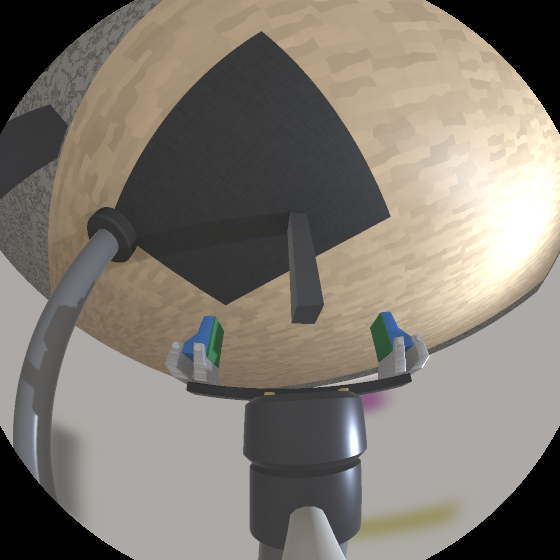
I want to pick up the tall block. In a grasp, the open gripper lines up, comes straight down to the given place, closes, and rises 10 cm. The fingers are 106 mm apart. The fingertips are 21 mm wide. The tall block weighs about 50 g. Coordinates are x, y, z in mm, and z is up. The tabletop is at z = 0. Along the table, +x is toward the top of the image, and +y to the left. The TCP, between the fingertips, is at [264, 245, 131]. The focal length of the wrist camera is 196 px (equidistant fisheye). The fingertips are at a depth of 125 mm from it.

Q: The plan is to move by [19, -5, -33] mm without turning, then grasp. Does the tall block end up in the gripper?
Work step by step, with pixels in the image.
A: Open fingertips: [228, 269] and [376, 267]
Their height above the table: 98 mm
Way in: clear.
The fingers overlap it by 22 mm from their tips.
They meet a corner or a slope.
That's too steep for friction to hold.
Answer: No
